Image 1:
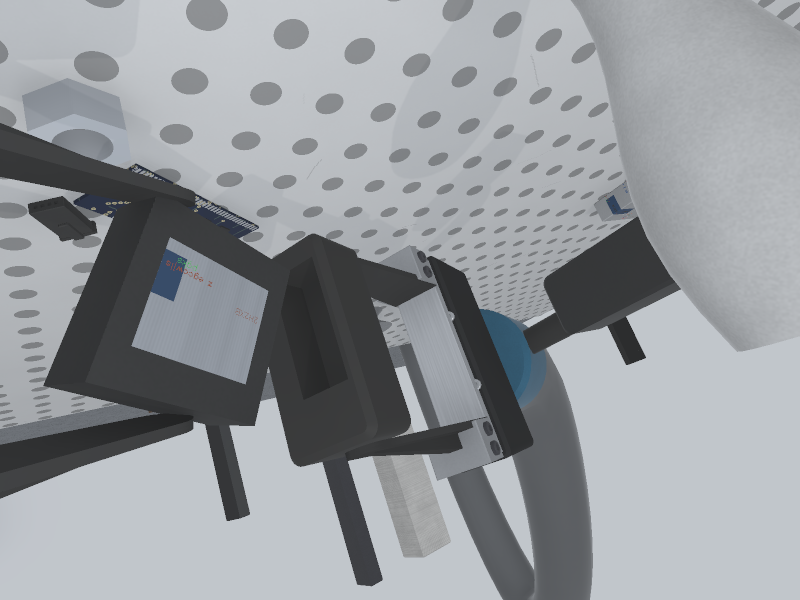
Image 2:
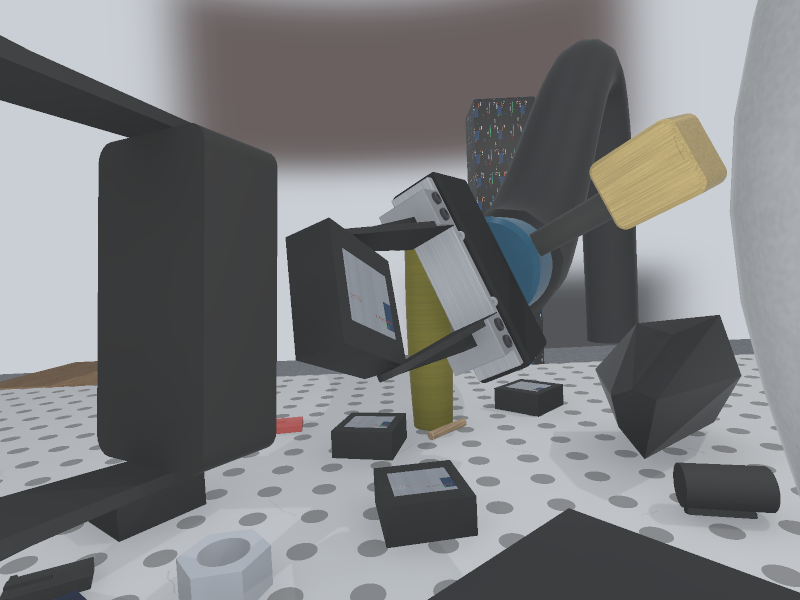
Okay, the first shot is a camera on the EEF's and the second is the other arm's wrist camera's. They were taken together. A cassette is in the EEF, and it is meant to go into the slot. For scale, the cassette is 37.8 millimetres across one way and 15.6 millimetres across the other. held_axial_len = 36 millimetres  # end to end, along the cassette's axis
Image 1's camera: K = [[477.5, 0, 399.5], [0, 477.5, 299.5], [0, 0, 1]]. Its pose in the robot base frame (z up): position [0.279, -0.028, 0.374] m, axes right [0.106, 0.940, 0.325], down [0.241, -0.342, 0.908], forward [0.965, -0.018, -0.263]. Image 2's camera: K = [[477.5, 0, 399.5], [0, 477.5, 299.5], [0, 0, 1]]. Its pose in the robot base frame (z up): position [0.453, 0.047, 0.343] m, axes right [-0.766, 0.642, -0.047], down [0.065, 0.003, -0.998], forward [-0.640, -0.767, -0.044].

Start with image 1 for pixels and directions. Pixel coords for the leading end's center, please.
(251, 345)
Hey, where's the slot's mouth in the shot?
(307, 326)
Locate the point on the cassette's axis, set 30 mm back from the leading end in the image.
(131, 295)
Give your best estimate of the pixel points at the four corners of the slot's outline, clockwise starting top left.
(272, 281), (311, 256), (348, 379), (303, 400)
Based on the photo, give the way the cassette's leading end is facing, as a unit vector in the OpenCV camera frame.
[0.54, 0.39, 0.74]
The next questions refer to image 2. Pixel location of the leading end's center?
(312, 286)
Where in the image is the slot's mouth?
(243, 318)
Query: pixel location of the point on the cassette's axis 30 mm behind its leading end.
(368, 314)
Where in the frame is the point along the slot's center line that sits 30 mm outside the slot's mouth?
(322, 315)
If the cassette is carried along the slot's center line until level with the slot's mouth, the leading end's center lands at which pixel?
(245, 283)
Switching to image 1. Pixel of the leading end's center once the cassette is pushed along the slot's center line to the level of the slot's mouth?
(316, 351)
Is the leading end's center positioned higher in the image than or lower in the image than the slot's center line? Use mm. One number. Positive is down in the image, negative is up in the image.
6.7
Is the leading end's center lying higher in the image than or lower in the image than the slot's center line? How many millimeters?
lower, 6.7 mm
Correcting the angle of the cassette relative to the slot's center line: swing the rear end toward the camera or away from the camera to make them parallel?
toward
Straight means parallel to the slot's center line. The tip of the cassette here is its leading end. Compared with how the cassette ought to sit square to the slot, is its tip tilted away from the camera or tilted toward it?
Toward it
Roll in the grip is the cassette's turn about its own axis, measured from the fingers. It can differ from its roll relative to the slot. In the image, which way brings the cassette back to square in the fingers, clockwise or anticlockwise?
clockwise
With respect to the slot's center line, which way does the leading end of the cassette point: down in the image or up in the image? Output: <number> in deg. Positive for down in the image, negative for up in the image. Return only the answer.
14
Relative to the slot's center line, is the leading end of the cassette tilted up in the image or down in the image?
down
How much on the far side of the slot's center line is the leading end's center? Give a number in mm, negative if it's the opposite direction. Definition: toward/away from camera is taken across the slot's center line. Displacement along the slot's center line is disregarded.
-4.4
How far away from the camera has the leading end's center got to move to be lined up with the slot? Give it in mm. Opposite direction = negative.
4.4
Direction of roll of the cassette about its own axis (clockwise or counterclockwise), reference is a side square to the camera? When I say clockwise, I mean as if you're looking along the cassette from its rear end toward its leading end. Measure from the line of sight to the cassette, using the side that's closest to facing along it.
counterclockwise
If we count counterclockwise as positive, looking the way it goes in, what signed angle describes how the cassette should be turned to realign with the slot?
19°
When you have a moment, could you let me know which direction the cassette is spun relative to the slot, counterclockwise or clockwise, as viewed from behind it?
Clockwise
